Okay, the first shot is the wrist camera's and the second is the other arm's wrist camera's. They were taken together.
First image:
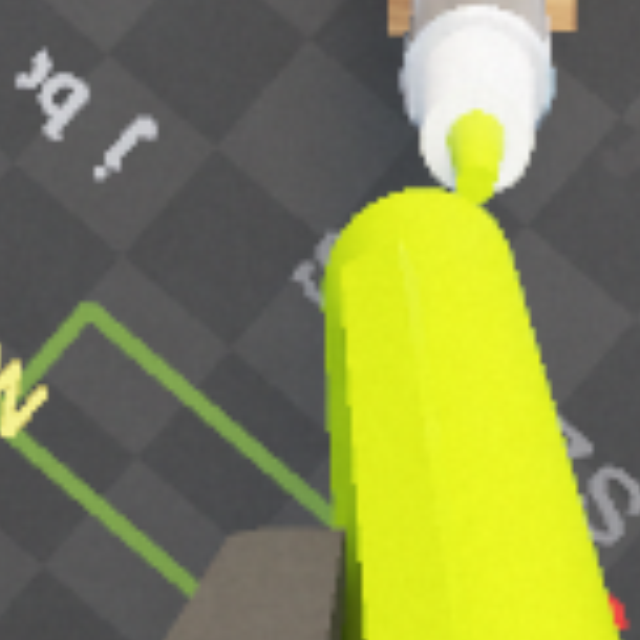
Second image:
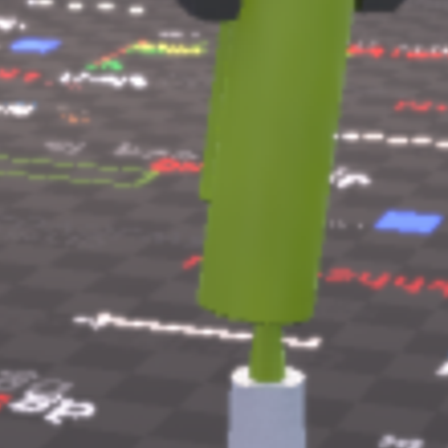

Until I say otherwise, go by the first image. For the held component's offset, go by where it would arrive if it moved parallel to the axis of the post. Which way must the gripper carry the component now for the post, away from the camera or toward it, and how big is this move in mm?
Toward the camera, 6.3 mm.
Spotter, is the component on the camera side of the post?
No
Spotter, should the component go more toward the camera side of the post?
Yes
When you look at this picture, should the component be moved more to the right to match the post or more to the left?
right
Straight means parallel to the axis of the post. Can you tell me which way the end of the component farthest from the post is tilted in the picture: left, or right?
Right
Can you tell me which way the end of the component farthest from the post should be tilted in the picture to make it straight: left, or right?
Left
